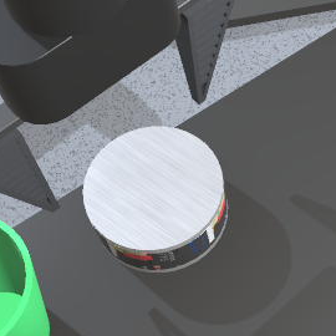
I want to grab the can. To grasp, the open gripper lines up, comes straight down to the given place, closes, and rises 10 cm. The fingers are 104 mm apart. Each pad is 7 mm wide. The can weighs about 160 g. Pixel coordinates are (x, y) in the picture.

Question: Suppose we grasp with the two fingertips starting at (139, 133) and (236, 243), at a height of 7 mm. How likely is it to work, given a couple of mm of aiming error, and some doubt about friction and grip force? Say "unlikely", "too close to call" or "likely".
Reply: too close to call
